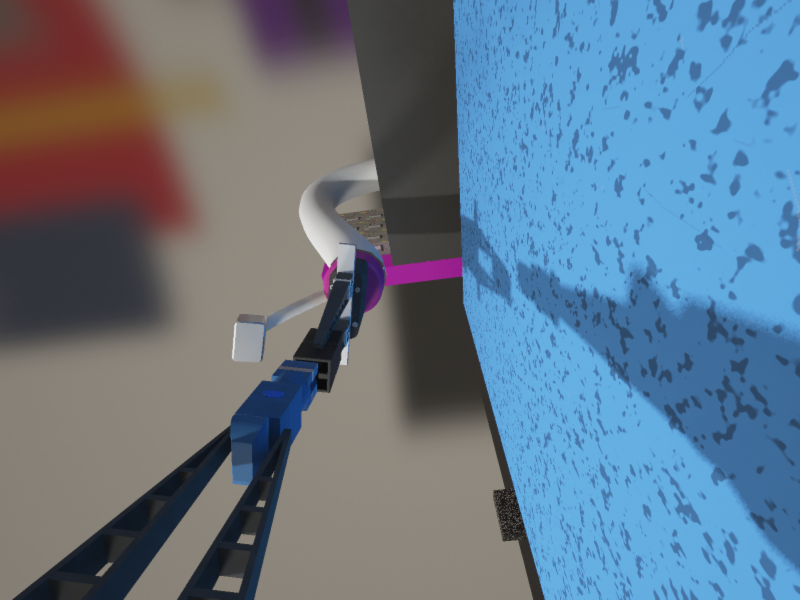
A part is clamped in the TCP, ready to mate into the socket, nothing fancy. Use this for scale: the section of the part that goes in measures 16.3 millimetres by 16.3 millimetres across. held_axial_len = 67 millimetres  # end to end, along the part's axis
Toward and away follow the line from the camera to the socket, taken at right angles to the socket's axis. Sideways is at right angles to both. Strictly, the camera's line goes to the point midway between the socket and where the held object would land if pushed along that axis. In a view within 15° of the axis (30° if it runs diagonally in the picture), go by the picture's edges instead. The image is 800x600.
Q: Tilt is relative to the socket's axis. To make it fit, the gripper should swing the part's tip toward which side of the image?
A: Left
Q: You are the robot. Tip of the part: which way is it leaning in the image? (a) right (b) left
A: a
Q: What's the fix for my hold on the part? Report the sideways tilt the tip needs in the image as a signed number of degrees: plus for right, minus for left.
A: -4°
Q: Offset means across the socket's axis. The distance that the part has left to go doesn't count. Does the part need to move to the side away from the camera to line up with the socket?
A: Yes
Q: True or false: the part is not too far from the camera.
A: True
